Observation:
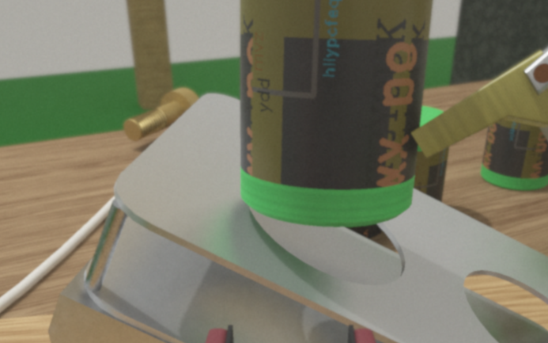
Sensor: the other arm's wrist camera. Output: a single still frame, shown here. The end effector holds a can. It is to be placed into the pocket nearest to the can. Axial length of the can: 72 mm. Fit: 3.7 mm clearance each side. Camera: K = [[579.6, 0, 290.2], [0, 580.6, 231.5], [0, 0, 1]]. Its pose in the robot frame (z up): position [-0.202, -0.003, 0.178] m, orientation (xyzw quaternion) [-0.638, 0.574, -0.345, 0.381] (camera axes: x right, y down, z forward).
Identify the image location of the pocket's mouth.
(327, 223)
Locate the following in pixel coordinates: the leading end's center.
(325, 201)
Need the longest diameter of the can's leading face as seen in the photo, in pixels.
157 px
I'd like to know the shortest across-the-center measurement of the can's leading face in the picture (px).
45 px
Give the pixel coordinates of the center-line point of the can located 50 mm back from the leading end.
(334, 25)
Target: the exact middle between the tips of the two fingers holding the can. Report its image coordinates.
(352, 37)
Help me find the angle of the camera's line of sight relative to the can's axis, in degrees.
73.3°
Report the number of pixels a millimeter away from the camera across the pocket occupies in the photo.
1.3
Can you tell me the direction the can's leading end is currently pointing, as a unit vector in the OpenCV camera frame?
[-0.03, 0.94, 0.34]
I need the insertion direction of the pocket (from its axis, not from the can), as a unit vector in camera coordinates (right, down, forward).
[-0.42, 0.77, 0.48]
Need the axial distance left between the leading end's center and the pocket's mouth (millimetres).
12.6 mm
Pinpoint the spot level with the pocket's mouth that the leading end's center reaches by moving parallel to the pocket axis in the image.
(307, 233)
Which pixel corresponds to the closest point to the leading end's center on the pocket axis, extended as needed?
(345, 193)
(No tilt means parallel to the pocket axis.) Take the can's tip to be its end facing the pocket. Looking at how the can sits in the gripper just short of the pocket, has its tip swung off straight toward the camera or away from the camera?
Its tip has swung 5.4° toward the camera.
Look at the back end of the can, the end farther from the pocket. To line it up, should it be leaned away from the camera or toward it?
Toward it
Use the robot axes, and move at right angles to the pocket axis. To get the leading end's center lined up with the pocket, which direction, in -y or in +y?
-y
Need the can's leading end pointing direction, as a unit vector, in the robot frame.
[-0.15, 0.01, -0.99]
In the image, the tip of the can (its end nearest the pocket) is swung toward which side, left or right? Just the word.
right
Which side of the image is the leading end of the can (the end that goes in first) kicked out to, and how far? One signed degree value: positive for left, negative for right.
-25.6°
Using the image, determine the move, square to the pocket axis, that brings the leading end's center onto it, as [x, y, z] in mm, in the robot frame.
[12.1, -6.0, -2.6]
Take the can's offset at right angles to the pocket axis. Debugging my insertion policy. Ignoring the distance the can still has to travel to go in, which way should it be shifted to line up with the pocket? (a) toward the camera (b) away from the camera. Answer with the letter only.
b
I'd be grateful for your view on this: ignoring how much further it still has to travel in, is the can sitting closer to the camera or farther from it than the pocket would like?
closer
